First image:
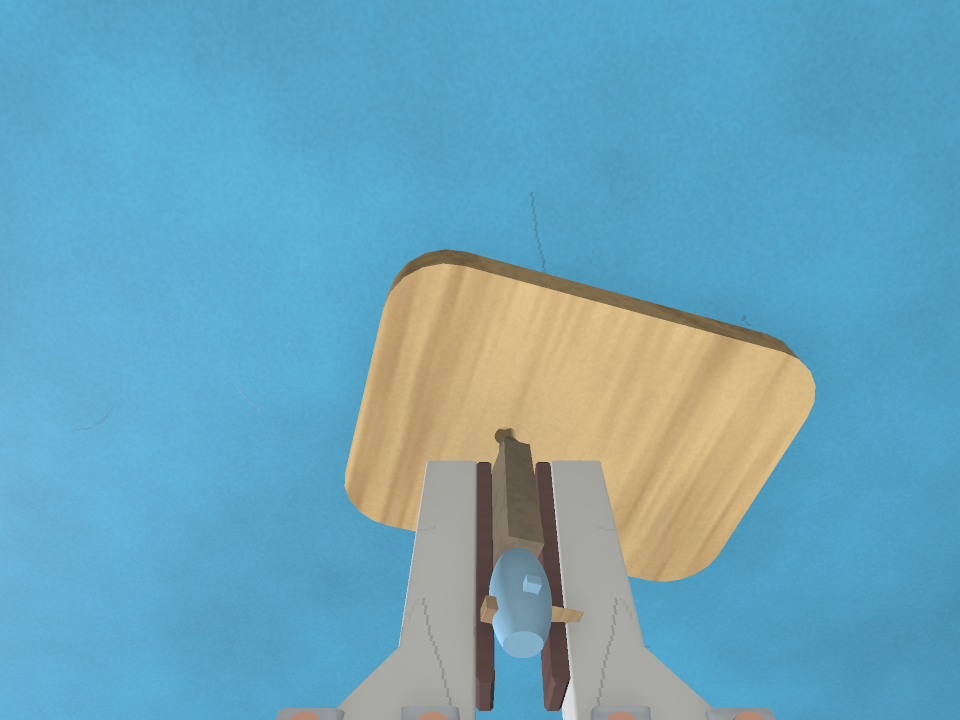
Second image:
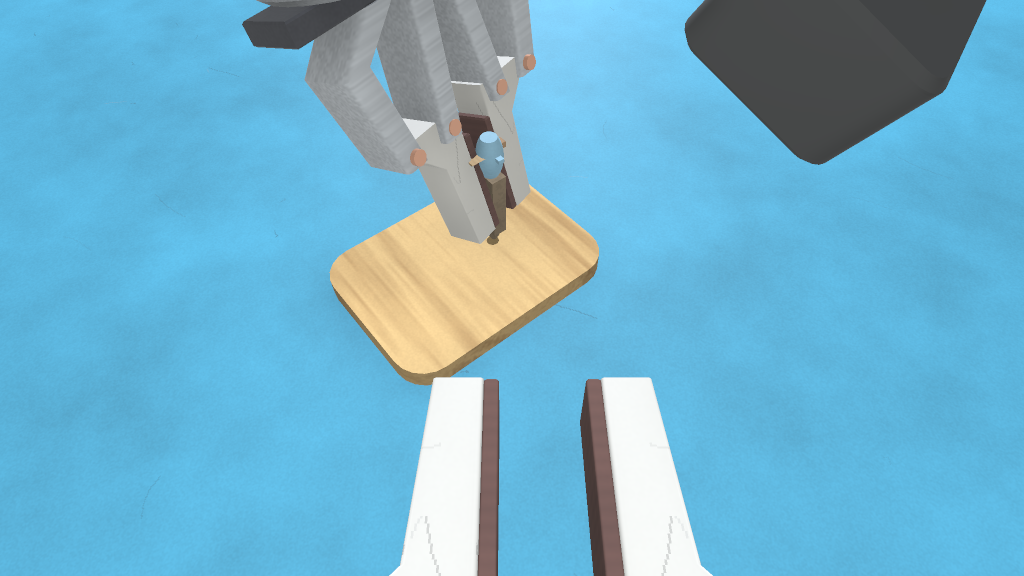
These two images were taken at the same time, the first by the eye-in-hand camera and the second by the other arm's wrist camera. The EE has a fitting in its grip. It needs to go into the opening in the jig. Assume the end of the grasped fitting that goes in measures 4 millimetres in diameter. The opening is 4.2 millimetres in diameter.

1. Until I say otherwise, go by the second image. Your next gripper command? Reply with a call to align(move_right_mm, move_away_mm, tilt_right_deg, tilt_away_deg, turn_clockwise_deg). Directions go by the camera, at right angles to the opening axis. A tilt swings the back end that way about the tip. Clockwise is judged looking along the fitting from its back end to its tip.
align(-0.5, 1.1, 0, 0, 0)
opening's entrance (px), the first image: (505, 436)
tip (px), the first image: (509, 440)
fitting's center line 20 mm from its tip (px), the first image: (514, 516)
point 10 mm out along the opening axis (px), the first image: (507, 469)
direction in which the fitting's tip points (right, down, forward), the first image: [0.00, -0.49, 0.87]
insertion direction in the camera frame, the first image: [0.00, -0.49, 0.87]
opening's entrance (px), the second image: (492, 240)
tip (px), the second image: (493, 237)
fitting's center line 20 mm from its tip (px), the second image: (491, 194)
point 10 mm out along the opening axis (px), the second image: (491, 220)
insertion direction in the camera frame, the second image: [0.02, 0.62, 0.78]
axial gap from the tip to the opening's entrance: 2.9 mm
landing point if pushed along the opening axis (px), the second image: (494, 242)
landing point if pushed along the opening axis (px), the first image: (508, 431)
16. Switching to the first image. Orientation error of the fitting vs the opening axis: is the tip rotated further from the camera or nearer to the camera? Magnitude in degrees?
0.0°
